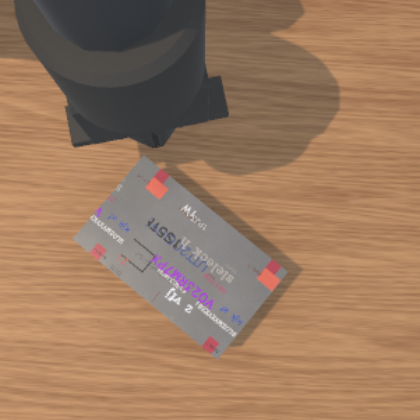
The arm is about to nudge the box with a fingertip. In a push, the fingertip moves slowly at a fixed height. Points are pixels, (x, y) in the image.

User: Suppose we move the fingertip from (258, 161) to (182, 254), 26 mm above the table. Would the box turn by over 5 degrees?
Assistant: No
